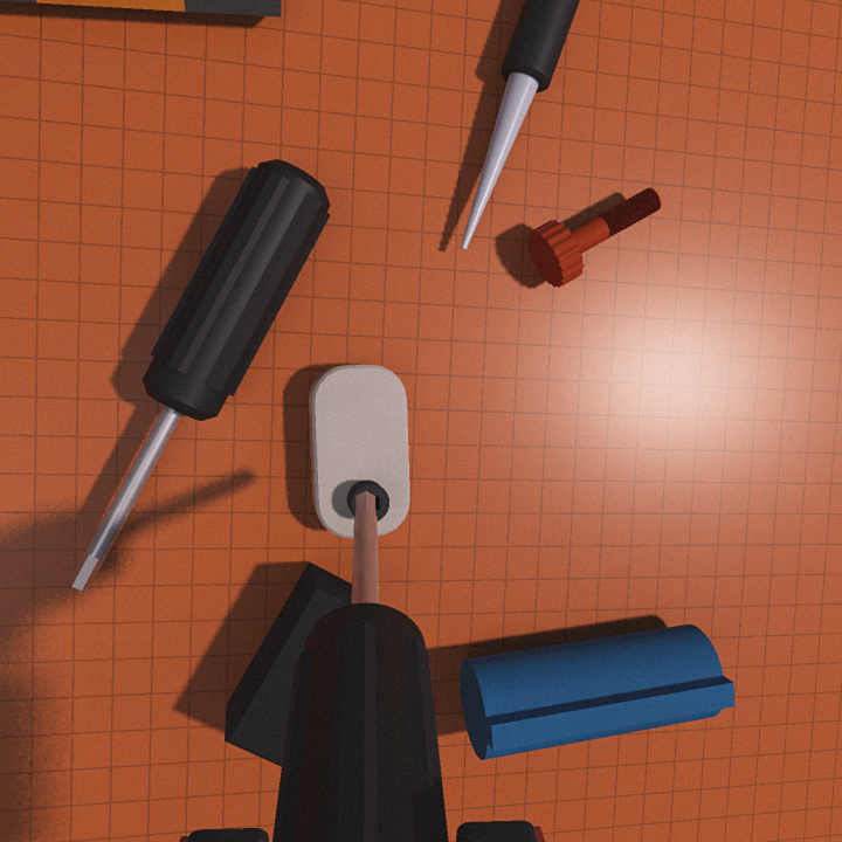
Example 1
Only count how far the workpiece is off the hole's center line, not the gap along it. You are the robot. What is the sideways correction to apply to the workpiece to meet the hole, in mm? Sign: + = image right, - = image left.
+4.8 mm
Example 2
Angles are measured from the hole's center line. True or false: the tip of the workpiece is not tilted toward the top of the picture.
False
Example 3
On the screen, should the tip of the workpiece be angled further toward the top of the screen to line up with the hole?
No
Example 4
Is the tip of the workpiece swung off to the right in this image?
Yes.
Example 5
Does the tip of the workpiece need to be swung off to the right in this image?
No.
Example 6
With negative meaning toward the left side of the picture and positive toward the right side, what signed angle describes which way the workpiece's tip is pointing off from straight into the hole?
+8°
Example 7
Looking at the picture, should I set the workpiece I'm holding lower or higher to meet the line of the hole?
lower
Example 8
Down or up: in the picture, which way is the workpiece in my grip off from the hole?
up
